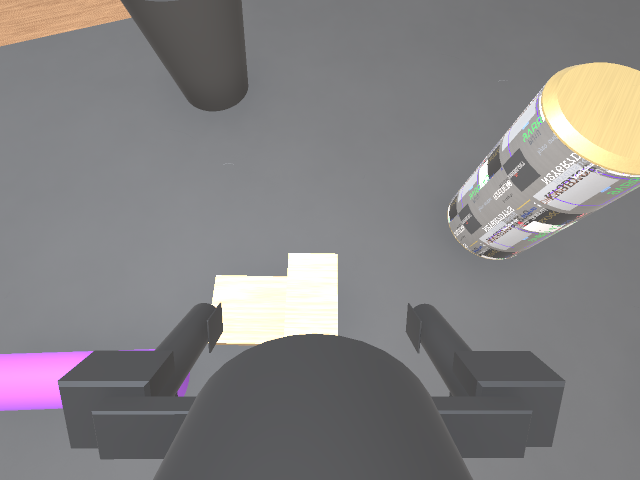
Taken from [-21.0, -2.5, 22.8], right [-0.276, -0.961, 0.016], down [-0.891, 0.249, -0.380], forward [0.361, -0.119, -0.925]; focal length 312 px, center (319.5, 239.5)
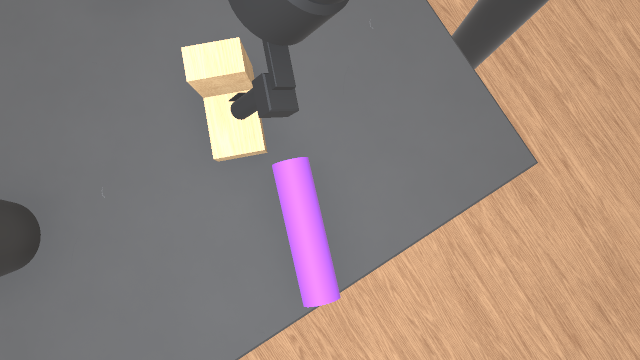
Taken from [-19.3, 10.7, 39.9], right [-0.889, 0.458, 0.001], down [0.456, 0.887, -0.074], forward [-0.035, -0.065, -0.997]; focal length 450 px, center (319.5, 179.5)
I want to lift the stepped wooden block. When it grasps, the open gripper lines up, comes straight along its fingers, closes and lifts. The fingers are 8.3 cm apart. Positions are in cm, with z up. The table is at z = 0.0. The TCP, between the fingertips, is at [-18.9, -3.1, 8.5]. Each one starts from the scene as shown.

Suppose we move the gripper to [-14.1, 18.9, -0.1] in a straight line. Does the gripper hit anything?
Yes

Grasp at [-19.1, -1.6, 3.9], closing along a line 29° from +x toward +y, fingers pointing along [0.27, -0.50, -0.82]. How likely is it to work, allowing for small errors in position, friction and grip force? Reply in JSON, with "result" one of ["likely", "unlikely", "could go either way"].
{"result": "unlikely"}

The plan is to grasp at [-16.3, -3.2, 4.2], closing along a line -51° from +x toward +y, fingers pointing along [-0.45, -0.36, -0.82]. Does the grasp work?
No.
